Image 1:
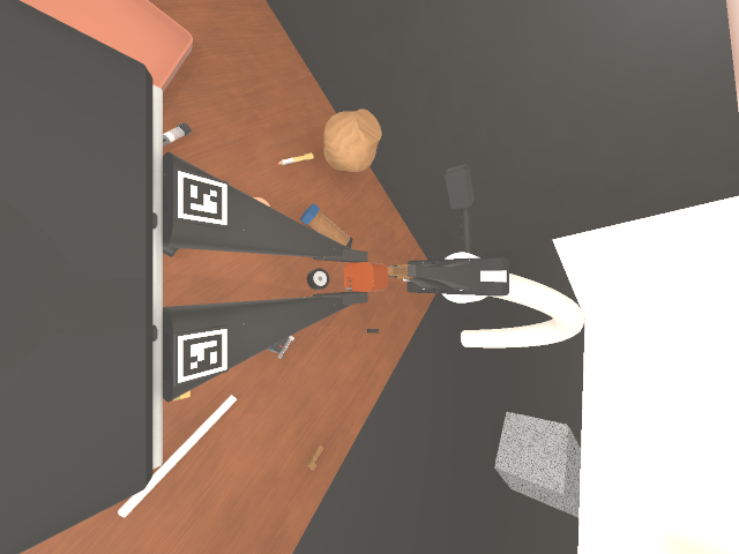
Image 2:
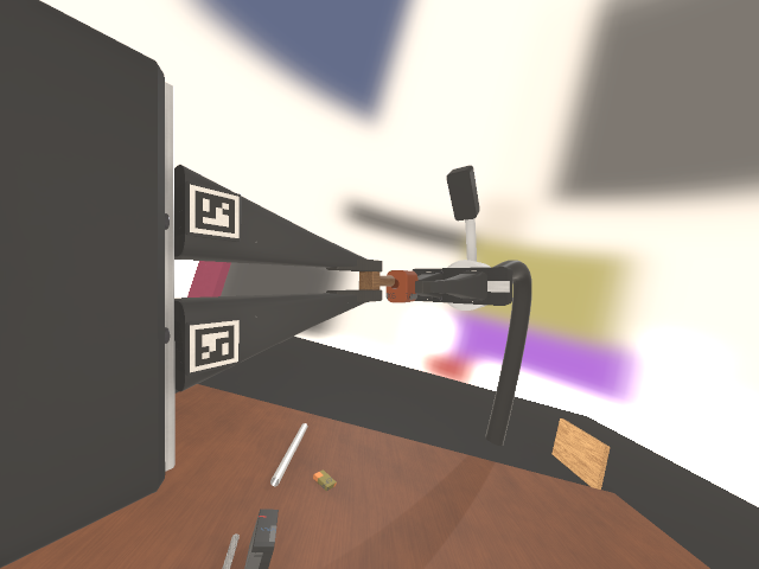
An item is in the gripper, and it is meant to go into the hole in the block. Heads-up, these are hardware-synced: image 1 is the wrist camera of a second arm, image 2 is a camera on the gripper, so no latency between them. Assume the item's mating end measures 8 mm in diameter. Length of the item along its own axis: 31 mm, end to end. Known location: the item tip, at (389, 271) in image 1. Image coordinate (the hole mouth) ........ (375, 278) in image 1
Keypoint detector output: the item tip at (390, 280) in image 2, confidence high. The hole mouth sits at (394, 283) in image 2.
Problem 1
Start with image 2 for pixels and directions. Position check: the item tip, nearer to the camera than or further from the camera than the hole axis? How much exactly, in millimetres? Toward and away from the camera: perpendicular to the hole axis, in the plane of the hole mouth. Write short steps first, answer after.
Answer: Image 2: tip at (390, 280), hole at (394, 283)
Image 1: tip at (389, 271), hole at (375, 278)
Let g be the gap along the axis, d the offset away from image 2's camera, and s the offset downward in image 2
s ≈ -2.4 mm
In image 2 it looks 2.9 mm out along the axis: 0.53 g + 0.85 d + 0.01 s = 2.9
In image 1 it looks -6.0 mm across the axis (down is positive): 1.0 d - 0.02 s = -6.0
Solving: g = 15.2 mm, d = -6.0 mm
Answer: Nearer, 6.0 mm
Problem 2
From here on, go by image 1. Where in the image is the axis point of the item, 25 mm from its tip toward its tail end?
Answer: (404, 271)
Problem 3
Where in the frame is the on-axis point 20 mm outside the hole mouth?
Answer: (389, 278)
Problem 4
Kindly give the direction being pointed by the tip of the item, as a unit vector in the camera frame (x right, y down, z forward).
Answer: [-0.60, 0.00, -0.80]
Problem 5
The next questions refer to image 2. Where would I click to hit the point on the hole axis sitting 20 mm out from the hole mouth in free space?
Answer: (380, 284)
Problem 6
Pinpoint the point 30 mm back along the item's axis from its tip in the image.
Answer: (366, 280)
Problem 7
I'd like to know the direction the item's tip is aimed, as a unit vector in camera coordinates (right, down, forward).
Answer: [0.58, -0.01, 0.81]
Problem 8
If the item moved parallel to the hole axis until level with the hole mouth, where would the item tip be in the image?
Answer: (400, 281)
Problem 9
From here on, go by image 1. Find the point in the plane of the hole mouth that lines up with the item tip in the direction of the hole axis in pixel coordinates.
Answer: (378, 270)
